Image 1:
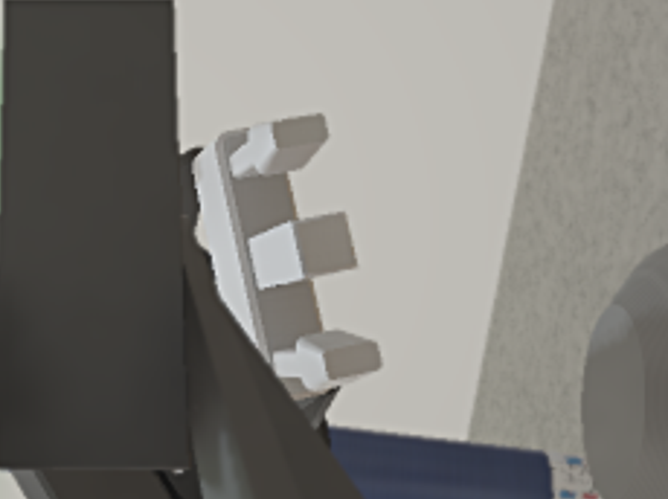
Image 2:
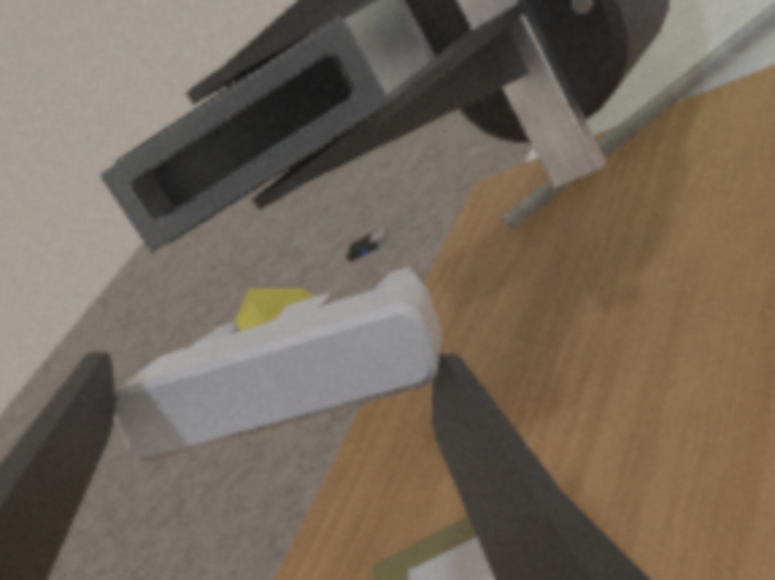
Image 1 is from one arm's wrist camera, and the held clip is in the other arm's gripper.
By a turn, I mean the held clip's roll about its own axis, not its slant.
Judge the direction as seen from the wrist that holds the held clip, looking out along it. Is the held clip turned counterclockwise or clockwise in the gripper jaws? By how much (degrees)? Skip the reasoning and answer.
counterclockwise, 20.6 deg
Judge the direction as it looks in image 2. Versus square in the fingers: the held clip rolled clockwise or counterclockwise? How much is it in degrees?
counterclockwise, 20.6 deg
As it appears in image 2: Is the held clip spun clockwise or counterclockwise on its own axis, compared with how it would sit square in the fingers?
counterclockwise
